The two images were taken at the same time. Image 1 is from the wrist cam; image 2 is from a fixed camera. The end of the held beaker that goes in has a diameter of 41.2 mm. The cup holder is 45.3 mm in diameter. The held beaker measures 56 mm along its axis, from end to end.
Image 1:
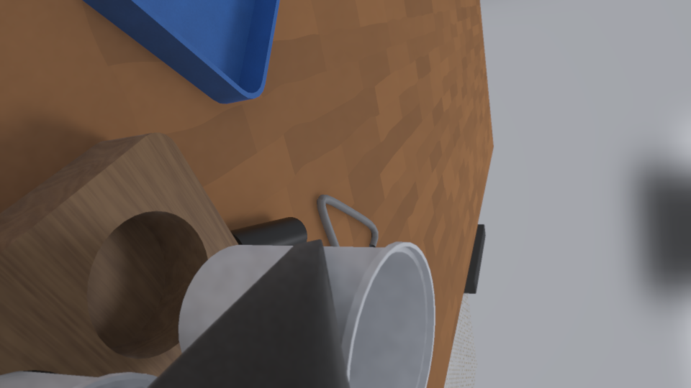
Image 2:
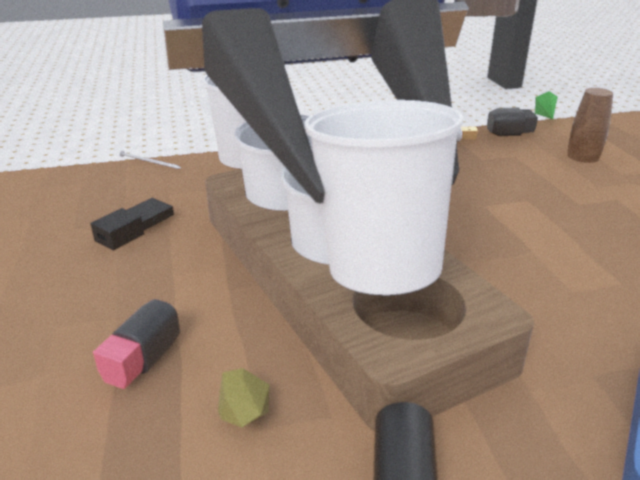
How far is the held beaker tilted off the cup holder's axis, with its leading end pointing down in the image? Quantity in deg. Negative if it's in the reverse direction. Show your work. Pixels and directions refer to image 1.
Leading end at [234, 310]
50 mm back along its center line: [379, 344]
If it were straight, that would be at [387, 323]
The difference has a component of 21.0 px down in the image
At about 4.11 px/mm, that's 21.0 / 4.11 = 5.1 mm
Its rear end leans asin(5.1 / 50) = 6° that way, so its leading end points up in the image
Answer: -6
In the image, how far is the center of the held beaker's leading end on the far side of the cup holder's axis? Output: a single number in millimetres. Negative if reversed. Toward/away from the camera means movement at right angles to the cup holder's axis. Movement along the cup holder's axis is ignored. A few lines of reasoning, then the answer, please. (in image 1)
Image 1: leading end at [234, 310], cup holder at [157, 282]
Image 2: leading end at [385, 266], cup holder at [408, 302]
Let g be the gap along the axis, d the offset away from image 1's camera, and s the offset downward in image 1
s ≈ 7.0 mm
In image 1 it looks 23.2 mm out along the axis: 0.66 g + 0.75 d - 0.03 s = 23.2
In image 2 it looks 12.4 mm out along the axis: 0.8 g - 0.58 d + 0.16 s = 12.4
Solving: g = 22.4 mm, d = 11.5 mm
Answer: 11.5
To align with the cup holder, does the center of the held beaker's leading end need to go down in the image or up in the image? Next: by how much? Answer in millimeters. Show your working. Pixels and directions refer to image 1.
Leading end at [234, 310], cup holder at [157, 282]
Gap along the axis ≈ 22.6 mm
Pushed straight in, it lands at [181, 306]
Its miss has a component of 22.4 px down in the image
Scale that way ≈ 3.18 px/mm
Offset = 22.4 / 3.18 = 7.0 mm
Answer: Up, 7.0 mm
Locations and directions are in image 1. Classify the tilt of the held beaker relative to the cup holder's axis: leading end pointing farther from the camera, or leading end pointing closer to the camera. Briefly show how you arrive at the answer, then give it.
Leading end at [234, 310]
50 mm back along its center line: [379, 344]
If it were straight, that would be at [387, 323]
The difference has a component of 5.2 px closer to the camera
At about 1.33 px/mm, that's 5.2 / 1.33 = 3.9 mm
Its rear end leans asin(3.9 / 50) = 4° that way, so its leading end points farther from the camera
Answer: Farther
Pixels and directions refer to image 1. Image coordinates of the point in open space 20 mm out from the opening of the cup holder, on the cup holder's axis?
[206, 284]
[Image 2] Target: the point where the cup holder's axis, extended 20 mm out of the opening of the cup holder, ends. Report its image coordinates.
[412, 260]
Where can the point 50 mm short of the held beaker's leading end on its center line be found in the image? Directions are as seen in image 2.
[383, 134]
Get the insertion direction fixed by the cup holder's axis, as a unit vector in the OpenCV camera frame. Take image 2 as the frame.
[0.00, 0.85, 0.53]
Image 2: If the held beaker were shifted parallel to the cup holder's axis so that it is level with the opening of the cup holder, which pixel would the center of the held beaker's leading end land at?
[382, 313]
